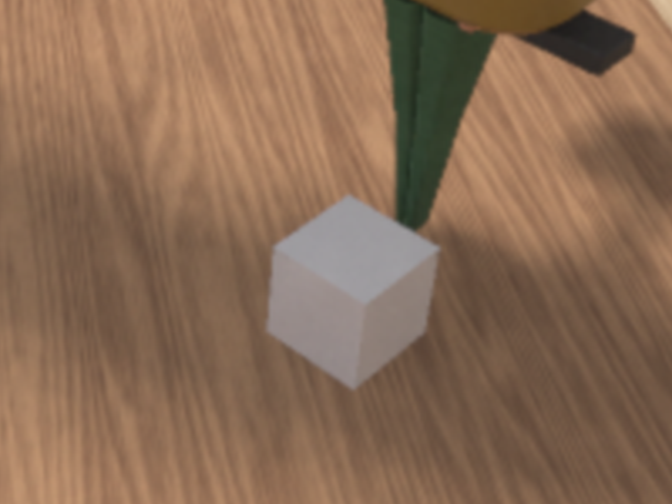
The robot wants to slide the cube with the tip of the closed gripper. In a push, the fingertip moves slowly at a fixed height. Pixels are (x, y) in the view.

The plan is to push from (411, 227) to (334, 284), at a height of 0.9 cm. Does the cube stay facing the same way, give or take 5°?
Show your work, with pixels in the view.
In the view, it goes mostly left.
The center of mass is at (351, 290). Projected to the push's height, it's at (349, 306).
The push's line passes above the center of mass.
Pushing left, above the center of mass, turns it counterclockwise.
Answer: No.
